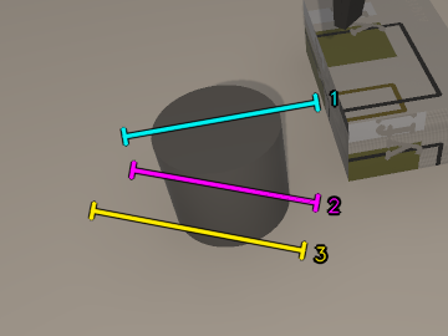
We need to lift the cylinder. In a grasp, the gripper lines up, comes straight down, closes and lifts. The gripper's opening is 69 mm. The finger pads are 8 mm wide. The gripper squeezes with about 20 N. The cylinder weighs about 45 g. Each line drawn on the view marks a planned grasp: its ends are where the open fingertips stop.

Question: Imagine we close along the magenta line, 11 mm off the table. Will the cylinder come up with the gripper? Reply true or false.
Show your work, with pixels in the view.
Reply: Open fingertips: (132, 170) and (316, 202)
Way in: clear.
The fingers overlap it by 27 mm from their tips.
Width at the pads: 41 mm
Once gripped, the pads press on it head-on.
Weight: about 45 g
Center of mass: (225, 165), 3 mm horizontally from the middle of where it's gripped
The pads can hold that.
Answer: true
